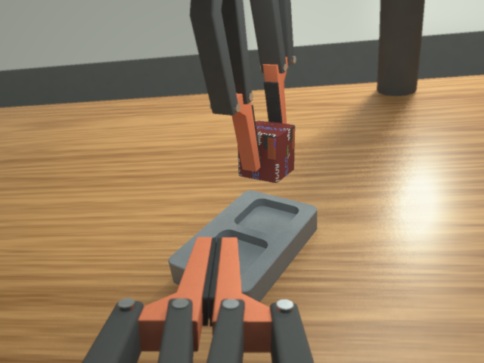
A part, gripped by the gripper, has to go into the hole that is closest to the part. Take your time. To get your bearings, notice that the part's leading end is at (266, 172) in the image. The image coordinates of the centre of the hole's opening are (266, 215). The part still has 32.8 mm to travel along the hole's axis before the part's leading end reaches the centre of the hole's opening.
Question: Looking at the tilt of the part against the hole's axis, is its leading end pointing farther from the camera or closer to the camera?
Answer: Closer
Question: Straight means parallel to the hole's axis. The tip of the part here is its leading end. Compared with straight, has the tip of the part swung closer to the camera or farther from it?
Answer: closer
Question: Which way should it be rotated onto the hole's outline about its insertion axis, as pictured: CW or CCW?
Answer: CW
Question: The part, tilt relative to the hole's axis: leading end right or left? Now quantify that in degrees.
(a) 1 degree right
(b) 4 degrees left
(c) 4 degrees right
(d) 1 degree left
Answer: b
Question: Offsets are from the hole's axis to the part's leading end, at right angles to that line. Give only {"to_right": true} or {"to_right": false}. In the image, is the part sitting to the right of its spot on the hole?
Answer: {"to_right": true}
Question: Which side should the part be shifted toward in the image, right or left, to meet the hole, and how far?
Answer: Left, 2.5 mm
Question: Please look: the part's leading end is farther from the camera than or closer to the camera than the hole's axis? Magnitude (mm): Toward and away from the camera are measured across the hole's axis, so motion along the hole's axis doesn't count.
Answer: Farther, 3.6 mm
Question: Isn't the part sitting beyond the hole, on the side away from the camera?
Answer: Yes
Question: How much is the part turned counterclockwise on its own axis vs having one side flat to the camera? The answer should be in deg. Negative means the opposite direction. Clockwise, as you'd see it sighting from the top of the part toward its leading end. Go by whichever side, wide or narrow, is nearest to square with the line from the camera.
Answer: -27
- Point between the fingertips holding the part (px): (266, 151)
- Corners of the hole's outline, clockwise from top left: (230, 222), (258, 196), (302, 208), (276, 236)
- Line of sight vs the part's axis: 69 degrees
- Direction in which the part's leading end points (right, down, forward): [0.03, 0.93, 0.38]
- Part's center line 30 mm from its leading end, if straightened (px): (263, 132)
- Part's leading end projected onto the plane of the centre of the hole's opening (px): (269, 212)
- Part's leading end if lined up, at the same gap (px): (263, 175)
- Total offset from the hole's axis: 4.4 mm
